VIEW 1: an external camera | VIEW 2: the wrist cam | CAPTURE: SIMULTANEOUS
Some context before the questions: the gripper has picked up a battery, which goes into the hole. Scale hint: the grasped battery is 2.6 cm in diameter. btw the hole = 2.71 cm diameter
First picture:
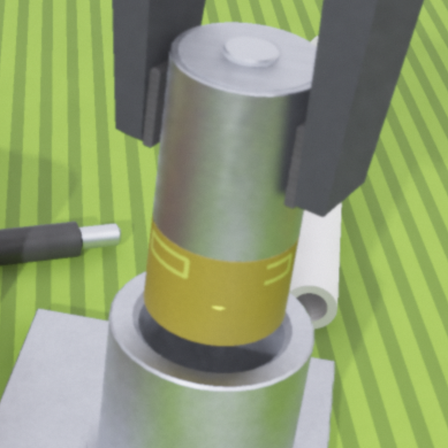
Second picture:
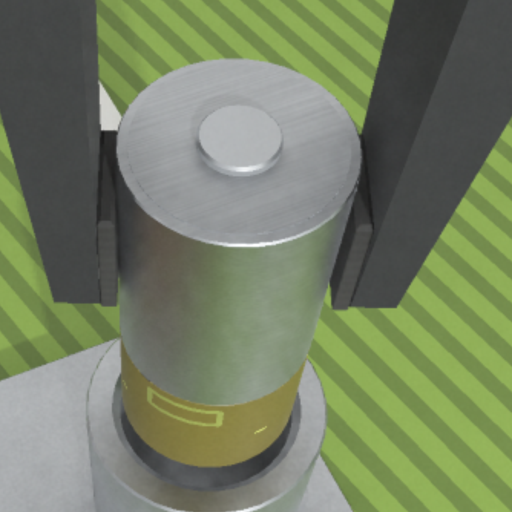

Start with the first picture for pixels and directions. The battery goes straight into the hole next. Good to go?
Yes. It's lined up and straight, so guide it straight in.
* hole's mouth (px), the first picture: [212, 320]
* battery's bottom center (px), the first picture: [214, 301]
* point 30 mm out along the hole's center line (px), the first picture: [232, 182]
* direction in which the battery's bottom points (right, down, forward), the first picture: [-0.09, 0.85, 0.52]
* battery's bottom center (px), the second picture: [207, 391]
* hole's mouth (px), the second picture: [206, 405]
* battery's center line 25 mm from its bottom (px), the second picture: [220, 291]
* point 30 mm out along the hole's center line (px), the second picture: [221, 287]
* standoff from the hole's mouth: 4 mm
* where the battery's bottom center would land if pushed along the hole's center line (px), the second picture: [205, 405]
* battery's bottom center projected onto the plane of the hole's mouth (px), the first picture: [211, 320]
